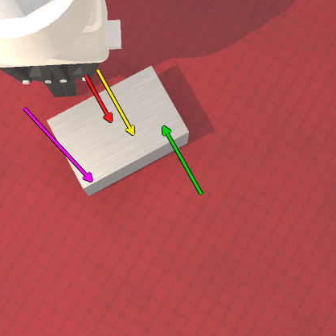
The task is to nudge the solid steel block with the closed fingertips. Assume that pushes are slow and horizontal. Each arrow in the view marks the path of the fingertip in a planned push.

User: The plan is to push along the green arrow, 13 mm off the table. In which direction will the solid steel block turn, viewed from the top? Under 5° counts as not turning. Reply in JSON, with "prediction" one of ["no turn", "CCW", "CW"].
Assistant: {"prediction": "CCW"}
